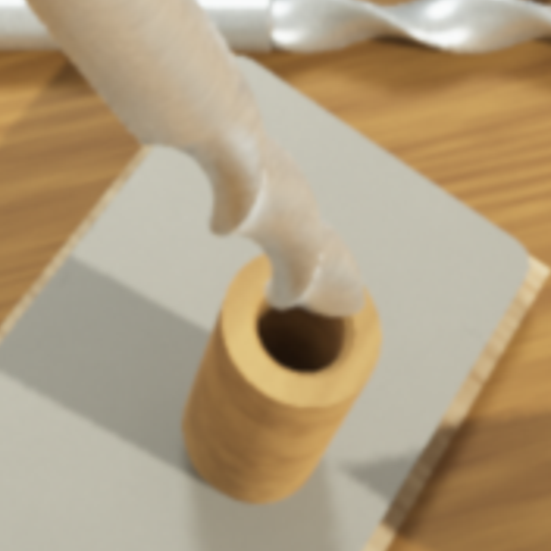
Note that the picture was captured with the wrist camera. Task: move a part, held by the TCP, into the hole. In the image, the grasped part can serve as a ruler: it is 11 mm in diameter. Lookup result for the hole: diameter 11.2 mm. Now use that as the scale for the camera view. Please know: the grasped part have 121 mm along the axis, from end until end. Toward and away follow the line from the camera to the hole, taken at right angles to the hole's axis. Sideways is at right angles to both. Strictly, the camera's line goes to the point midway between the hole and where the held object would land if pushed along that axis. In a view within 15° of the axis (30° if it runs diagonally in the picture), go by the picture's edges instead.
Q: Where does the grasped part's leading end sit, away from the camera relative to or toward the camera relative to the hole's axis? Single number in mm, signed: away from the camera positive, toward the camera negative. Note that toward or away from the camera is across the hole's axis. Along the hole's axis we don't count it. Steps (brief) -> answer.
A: Leading end at (319, 290), hole at (301, 325)
Gap along the axis ≈ 13.2 mm
Pushed straight in, it lands at (299, 330)
Its miss has a component of 5.8 px toward the camera
Scale that way ≈ 7.77 px/mm
Offset = 5.8 / 7.77 = 0.7 mm
Answer: -0.7
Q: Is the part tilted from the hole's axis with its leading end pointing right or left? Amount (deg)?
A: 15° right
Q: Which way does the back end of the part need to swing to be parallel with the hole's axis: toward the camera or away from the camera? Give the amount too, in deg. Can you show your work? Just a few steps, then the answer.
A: Leading end at (319, 290)
50 mm back along its center line: (221, 151)
If it were straight, that would be at (414, 92)
The difference has a component of 124.3 px toward the camera
At about 9.52 px/mm, that's 124.3 / 9.52 = 13.1 mm
Its back end leans asin(13.1 / 50) = 15° that way, so its leading end points away from the camera
Answer: 15° away
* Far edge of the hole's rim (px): (320, 286)
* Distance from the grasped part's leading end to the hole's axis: 0.8 mm
